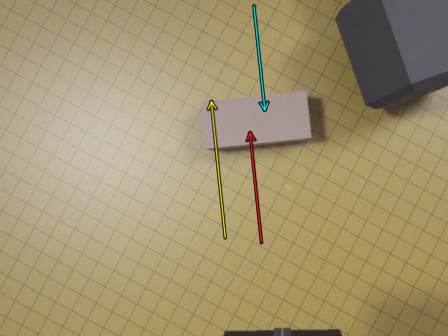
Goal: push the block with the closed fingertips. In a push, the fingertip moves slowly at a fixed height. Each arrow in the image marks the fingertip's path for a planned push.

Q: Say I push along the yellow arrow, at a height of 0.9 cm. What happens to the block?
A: It slides, and turns clockwise by about 60° (seen from above).
